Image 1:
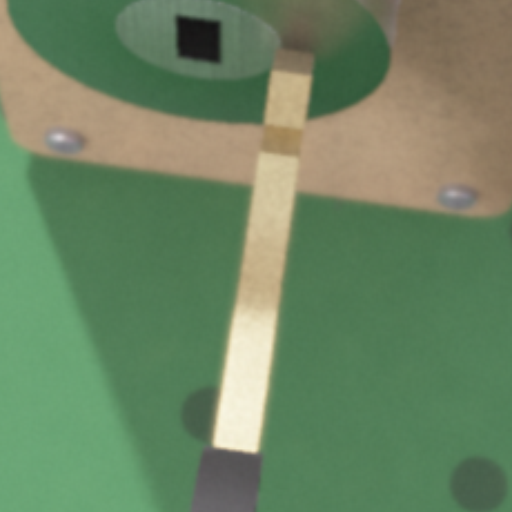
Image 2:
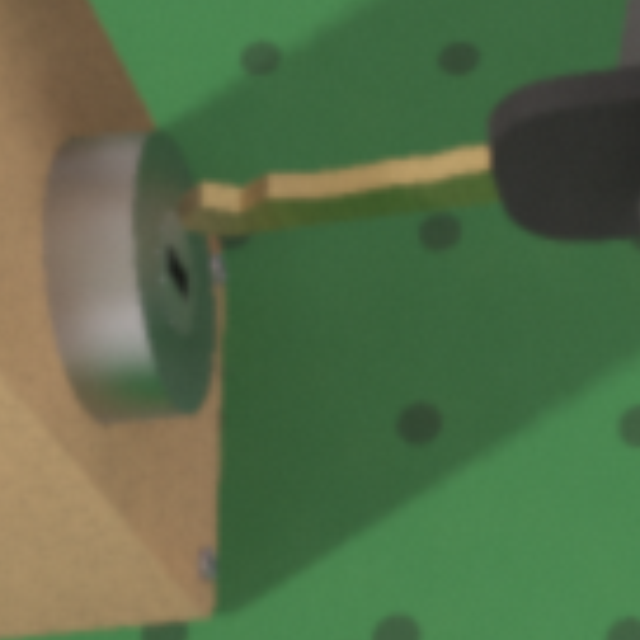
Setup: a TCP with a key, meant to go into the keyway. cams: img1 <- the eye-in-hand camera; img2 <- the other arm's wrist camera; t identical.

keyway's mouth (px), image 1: (198, 39)
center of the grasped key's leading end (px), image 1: (294, 57)
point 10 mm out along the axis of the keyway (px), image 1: (178, 165)
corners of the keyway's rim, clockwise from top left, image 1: (174, 13), (222, 20), (221, 63), (176, 57)
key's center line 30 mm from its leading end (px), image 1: (236, 447)
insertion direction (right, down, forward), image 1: [0.13, -0.95, 0.27]
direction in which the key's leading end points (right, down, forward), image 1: [0.13, -0.94, 0.32]
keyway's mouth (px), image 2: (177, 273)
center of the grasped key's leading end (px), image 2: (182, 212)
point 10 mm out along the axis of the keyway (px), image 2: (279, 263)
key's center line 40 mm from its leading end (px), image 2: (578, 163)
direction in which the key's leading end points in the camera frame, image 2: [-0.99, 0.12, 0.03]
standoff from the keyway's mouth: 0.2 mm
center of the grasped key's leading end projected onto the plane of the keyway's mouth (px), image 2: (180, 213)
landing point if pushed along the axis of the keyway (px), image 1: (295, 54)
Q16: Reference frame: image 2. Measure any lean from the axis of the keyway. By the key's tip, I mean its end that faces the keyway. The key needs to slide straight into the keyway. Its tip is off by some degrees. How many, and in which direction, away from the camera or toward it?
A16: 2 degrees, away from the camera.
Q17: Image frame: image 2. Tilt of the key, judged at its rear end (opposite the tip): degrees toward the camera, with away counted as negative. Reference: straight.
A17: 2°
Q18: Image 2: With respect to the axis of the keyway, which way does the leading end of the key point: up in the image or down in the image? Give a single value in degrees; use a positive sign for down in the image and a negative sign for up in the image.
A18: +2
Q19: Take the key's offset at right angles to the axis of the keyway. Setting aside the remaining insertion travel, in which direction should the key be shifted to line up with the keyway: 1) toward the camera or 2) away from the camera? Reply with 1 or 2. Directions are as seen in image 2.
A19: 1
